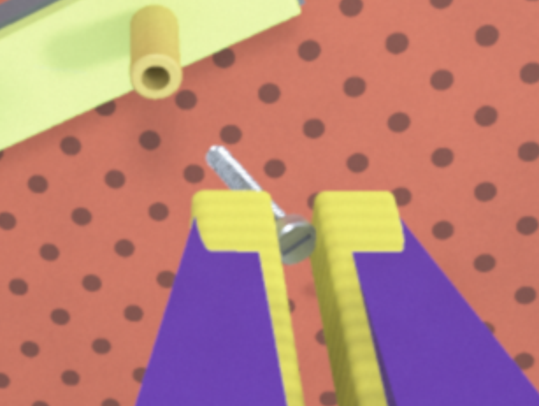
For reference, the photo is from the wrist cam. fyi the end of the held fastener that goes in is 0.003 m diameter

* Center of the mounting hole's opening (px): [155, 78]
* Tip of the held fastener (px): [215, 155]
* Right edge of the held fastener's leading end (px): [226, 152]
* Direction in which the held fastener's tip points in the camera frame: [-0.31, -0.47, 0.83]
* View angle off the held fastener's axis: 36.9°
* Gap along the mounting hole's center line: 23 mm
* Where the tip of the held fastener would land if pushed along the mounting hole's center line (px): [207, 64]
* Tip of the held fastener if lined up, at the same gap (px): [158, 169]

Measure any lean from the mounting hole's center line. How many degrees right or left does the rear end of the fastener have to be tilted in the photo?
20.5° left.

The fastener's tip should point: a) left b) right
b

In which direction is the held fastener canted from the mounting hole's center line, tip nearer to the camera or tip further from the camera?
Further

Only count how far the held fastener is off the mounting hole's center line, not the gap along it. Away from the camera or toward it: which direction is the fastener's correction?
Away from the camera.

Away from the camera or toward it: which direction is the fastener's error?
Toward the camera.
